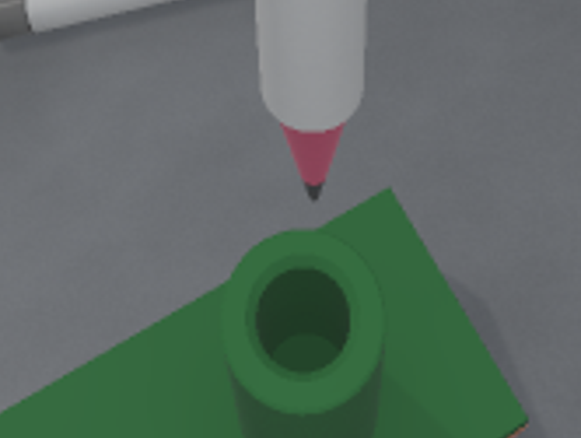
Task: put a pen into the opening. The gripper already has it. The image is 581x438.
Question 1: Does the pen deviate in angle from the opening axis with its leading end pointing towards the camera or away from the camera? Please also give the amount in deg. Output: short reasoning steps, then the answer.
If it were straight, the pen would be seen about 22° from end-on
It's seen about 26° from end-on
Its tail end leans 26 - 22 = 4° away from the camera, so its leading end points towards the camera
Answer: towards, 4°
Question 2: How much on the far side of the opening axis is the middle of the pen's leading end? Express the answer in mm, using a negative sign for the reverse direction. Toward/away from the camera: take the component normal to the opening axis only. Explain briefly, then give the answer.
Leading end at (314, 196), opening at (302, 314)
Gap along the axis ≈ 14.2 mm
Pushed straight in, it lands at (315, 246)
Its miss has a component of 68.2 px away from the camera
Scale that way ≈ 9.05 px/mm
Offset = 68.2 / 9.05 = 7.5 mm
Answer: 7.5
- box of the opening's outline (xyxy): [255, 264, 350, 369]
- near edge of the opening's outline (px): (304, 369)
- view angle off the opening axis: 17°
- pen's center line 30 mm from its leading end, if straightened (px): (310, 62)
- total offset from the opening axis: 7.7 mm
